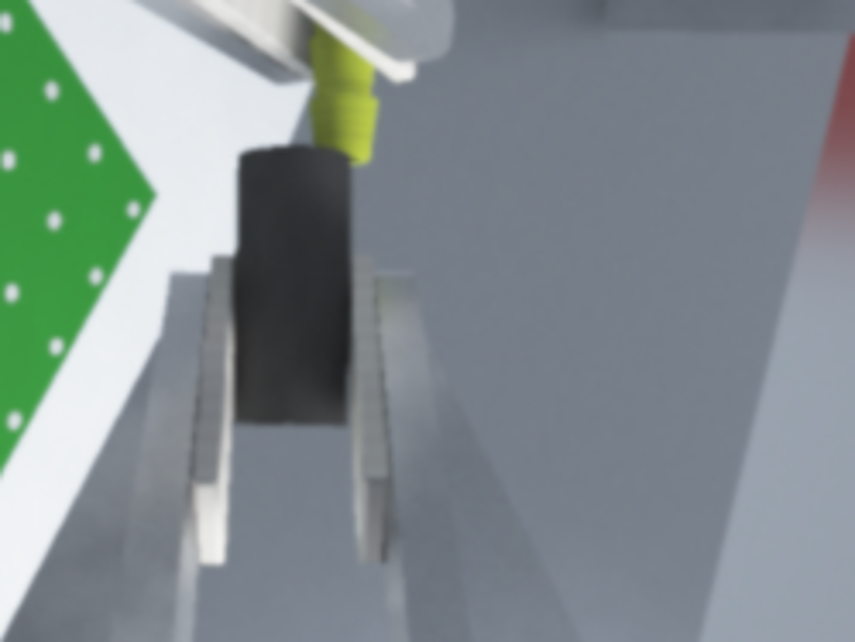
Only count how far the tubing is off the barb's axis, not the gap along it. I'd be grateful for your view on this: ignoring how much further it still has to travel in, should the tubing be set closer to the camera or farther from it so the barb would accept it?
farther

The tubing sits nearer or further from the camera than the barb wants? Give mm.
Nearer, 4.7 mm.

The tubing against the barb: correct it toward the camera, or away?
away

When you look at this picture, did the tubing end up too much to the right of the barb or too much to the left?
left
